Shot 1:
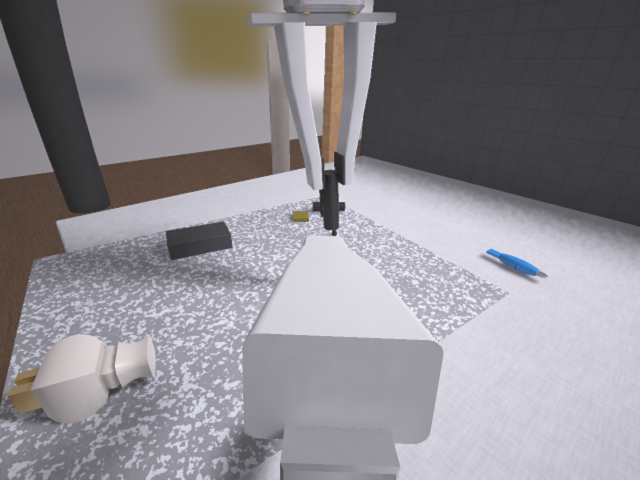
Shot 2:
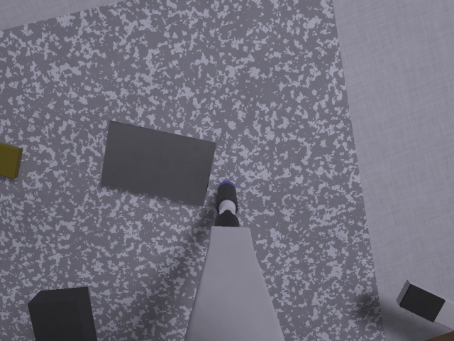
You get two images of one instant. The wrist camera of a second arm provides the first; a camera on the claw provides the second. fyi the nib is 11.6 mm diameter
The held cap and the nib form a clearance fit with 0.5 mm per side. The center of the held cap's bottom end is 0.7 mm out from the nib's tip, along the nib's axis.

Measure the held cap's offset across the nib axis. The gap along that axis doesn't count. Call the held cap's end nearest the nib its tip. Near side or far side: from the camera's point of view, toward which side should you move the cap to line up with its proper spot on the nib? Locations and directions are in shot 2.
Near side
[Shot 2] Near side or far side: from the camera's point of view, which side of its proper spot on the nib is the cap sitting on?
Far side
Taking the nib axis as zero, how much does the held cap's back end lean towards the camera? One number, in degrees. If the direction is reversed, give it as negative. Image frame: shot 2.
-4
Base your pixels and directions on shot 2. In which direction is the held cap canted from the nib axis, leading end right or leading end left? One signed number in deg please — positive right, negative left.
1
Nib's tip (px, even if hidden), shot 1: (334, 227)
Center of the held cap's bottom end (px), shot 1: (331, 227)
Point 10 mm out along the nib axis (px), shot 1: (335, 218)
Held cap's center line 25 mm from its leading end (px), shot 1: (330, 203)
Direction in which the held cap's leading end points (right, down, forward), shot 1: [0.04, 0.87, 0.50]
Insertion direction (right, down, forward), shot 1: [-0.03, 0.88, 0.48]
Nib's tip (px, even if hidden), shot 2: (227, 218)
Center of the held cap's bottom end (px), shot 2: (226, 223)
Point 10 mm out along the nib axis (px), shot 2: (227, 223)
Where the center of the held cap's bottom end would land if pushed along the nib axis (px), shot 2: (226, 223)
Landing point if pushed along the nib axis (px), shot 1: (331, 227)
